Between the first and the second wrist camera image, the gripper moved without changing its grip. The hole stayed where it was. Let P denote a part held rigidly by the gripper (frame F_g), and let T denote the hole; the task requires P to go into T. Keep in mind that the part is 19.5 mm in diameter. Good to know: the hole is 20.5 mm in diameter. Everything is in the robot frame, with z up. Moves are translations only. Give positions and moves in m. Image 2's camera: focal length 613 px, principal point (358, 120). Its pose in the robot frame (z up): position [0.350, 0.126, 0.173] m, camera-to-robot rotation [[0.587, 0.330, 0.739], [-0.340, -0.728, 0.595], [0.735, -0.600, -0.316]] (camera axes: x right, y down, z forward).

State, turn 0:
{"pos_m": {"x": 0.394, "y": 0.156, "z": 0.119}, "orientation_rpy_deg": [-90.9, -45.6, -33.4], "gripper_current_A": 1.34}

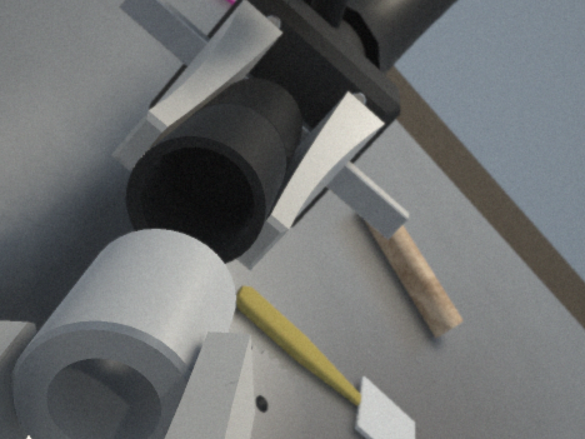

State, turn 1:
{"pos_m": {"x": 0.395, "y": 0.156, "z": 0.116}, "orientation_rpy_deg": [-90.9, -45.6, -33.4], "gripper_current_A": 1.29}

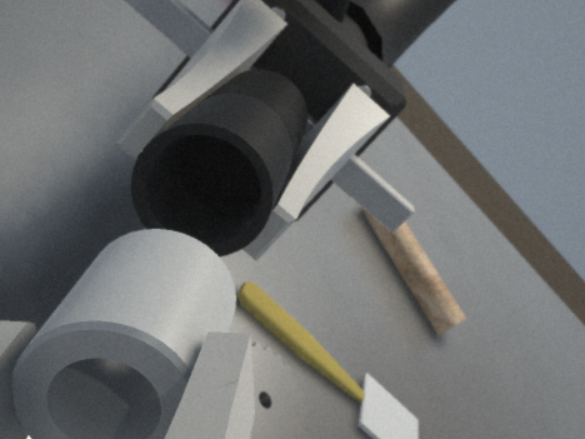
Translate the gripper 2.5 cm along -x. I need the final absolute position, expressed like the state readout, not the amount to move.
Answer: {"x": 0.370, "y": 0.156, "z": 0.116}
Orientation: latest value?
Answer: [-90.9, -45.6, -33.4]
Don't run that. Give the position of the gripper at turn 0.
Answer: {"x": 0.394, "y": 0.156, "z": 0.119}
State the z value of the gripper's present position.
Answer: 0.116 m
